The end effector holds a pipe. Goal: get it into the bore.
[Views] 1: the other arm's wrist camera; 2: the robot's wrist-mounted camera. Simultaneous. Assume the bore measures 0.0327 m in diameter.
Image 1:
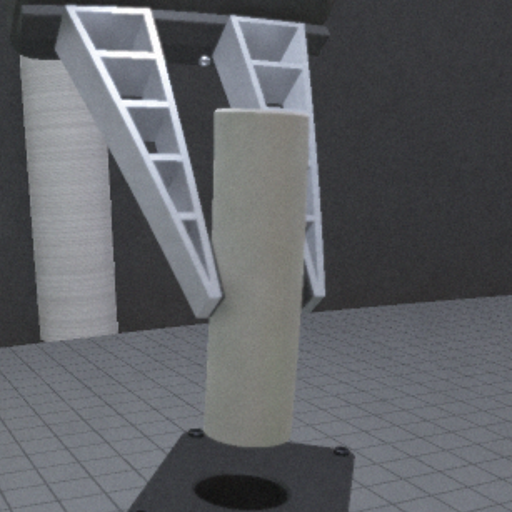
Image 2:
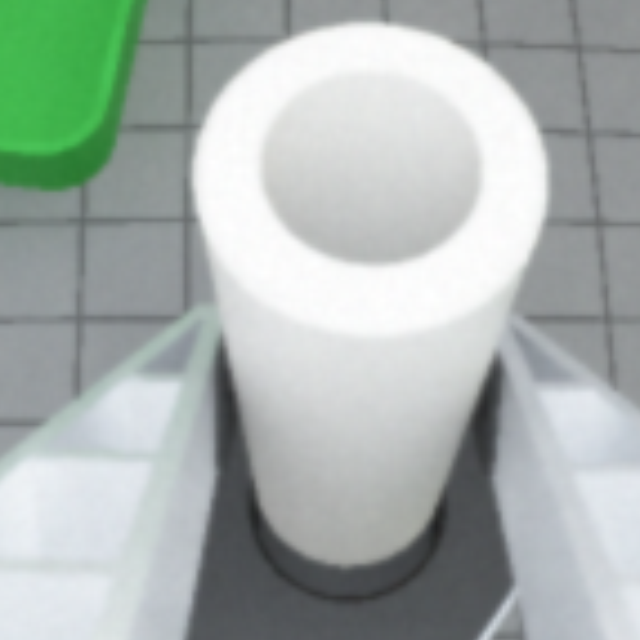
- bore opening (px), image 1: [241, 489]
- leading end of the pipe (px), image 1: [247, 431]
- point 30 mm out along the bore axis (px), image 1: [248, 406]
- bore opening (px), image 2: [348, 503]
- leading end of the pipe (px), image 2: [348, 474]
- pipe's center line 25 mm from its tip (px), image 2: [351, 431]
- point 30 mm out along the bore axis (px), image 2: [352, 460]
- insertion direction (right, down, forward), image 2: [0.06, 0.26, 0.97]
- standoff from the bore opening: 21 mm
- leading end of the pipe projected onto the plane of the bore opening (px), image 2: [345, 504]
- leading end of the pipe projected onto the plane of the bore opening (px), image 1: [242, 489]
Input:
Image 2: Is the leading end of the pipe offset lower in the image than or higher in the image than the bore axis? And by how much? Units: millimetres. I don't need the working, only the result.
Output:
0 mm
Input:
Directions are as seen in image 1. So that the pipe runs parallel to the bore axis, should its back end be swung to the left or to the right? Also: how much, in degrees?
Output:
0 degrees
